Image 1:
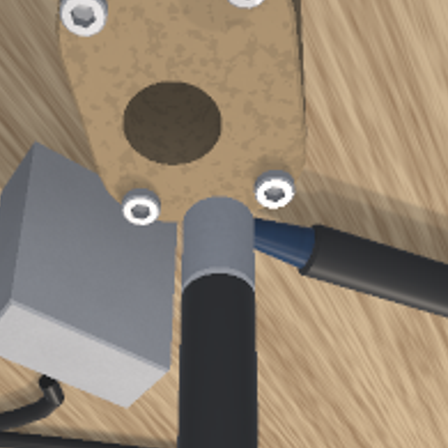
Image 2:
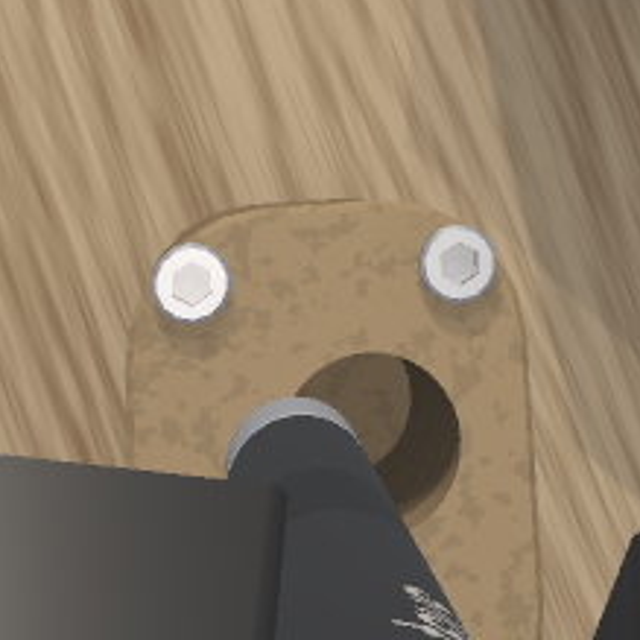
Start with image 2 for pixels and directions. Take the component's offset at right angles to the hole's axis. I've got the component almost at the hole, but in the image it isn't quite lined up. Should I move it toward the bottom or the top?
bottom
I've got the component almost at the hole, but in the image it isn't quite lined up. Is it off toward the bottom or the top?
top
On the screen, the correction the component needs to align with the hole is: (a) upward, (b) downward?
(b) downward
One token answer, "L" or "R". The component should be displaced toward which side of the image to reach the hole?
R
